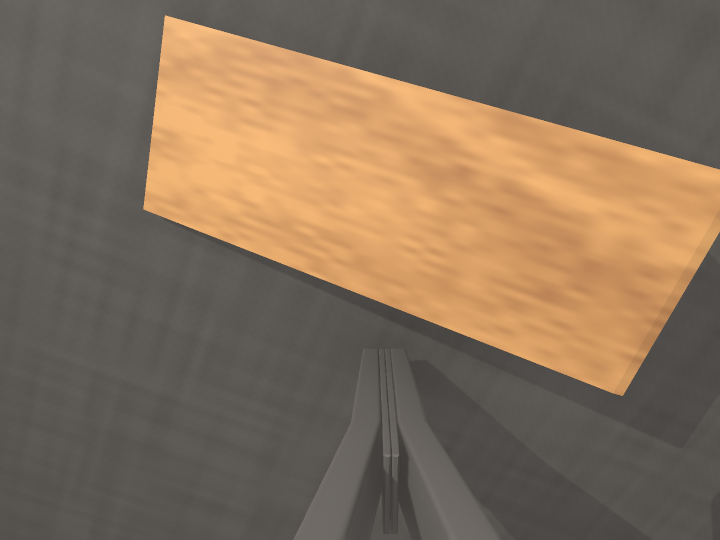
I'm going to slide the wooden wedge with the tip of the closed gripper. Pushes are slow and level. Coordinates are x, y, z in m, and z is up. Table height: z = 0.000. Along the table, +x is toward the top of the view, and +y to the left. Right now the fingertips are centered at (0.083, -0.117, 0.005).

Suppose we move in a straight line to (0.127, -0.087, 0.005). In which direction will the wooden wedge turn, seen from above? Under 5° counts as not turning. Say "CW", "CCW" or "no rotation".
CW

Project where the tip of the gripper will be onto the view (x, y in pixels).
(257, 212)

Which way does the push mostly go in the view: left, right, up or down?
up

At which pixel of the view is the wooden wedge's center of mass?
(448, 210)
